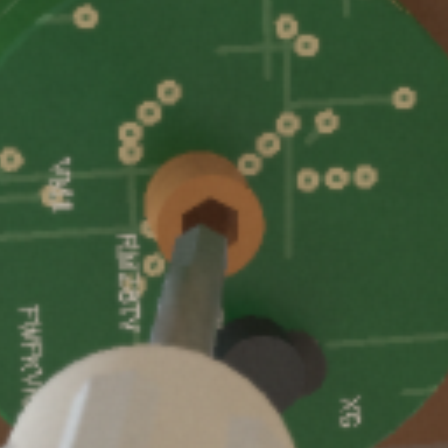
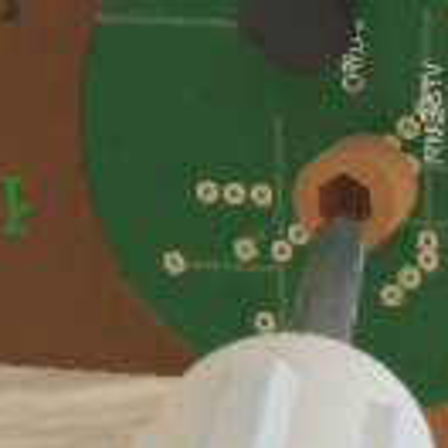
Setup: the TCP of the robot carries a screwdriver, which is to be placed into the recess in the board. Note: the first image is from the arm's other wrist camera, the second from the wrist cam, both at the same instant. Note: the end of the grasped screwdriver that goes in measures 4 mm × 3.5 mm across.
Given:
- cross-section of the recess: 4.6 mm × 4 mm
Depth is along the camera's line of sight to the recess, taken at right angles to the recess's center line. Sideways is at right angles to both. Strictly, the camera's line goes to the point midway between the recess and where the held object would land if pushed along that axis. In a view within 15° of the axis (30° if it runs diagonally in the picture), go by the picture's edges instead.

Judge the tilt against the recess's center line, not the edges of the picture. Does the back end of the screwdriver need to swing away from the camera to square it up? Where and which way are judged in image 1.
Yes
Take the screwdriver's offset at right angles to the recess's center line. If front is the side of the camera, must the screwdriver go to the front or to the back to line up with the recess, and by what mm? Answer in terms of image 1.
To the back, 2 mm.
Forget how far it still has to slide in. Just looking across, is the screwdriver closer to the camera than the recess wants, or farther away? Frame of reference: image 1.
closer
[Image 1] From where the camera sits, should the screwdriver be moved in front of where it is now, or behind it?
behind
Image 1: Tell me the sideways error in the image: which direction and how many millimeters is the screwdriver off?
Left, 1 mm
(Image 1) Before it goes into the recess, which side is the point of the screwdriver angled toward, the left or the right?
It's angled toward the right.
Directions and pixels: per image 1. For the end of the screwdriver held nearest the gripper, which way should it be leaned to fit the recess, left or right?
right
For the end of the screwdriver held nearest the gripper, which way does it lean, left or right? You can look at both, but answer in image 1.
left
